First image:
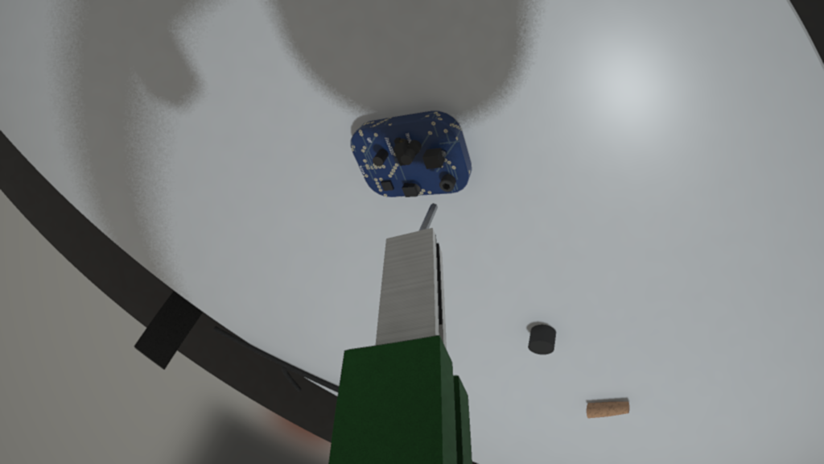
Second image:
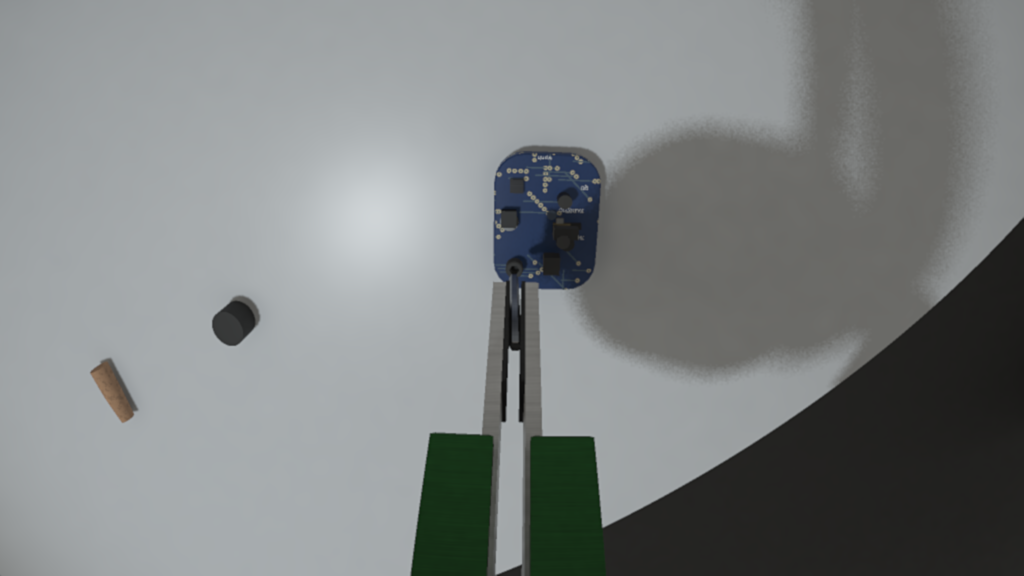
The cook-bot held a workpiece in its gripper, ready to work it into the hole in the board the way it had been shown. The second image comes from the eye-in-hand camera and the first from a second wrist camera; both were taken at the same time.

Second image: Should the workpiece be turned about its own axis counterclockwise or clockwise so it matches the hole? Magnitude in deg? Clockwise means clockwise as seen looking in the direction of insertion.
Hard to tell from this view: somewhere between 10° clockwise and 19° counterclockwise. I'd look again from closer, or from another side.

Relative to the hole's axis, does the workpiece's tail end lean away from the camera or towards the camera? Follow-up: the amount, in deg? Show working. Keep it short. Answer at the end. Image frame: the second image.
If it were straight, the workpiece would be seen about 21° from end-on
It's seen about 21° from end-on
Its tail end leans 21 - 21 = 0°
Answer: 0°

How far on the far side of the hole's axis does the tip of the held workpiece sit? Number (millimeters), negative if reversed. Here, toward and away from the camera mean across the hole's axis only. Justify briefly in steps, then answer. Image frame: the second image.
The second image: tip at [513, 278], hole at [514, 270]
The first image: tip at [434, 205], hole at [446, 186]
Let g be the gap along the axis, d the offset away from the second image's camera, and s the offset to the right in the second image
s ≈ -0.1 mm
In the second image it looks 2.8 mm out along the axis: 0.34 g + 0.94 d = 2.8
In the first image it looks 9.7 mm out along the axis: 0.64 g - 0.41 d - 0.64 s = 9.7
Solving: g = 13.8 mm, d = -2.0 mm
Answer: -2.0
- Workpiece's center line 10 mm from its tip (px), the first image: [427, 220]
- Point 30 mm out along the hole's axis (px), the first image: [427, 230]
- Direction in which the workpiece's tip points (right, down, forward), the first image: [0.31, -0.66, 0.68]
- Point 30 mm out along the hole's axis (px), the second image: [513, 300]
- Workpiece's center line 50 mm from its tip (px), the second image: [515, 344]
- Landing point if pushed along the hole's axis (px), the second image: [514, 265]
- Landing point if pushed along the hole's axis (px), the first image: [442, 186]
